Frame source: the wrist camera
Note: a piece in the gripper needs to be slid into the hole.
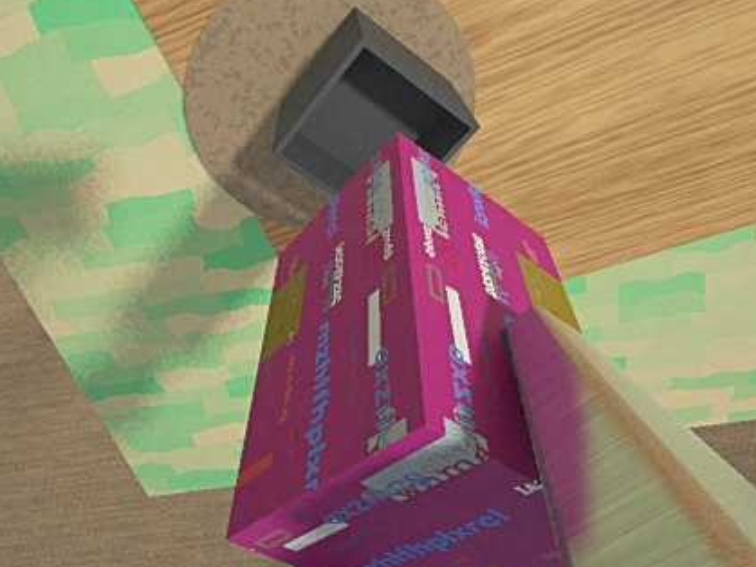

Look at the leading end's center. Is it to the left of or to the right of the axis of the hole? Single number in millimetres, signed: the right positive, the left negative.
+2.3
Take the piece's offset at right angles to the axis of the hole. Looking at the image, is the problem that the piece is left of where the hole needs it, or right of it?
It's right of it.
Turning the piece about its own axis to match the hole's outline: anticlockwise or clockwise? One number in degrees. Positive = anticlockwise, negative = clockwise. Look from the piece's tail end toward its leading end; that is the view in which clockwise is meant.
-0.1
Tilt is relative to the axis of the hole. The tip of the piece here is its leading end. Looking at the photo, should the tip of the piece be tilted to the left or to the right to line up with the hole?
To the left.
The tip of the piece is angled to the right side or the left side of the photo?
It is angled to the right side.
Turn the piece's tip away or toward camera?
away
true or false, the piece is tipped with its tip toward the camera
true
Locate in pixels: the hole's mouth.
(374, 141)
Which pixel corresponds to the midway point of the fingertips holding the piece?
(423, 425)
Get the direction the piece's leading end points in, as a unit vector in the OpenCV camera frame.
[0.08, -0.59, 0.81]
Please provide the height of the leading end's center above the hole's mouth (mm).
65.1
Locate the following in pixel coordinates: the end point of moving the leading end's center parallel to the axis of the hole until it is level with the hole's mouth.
(380, 137)
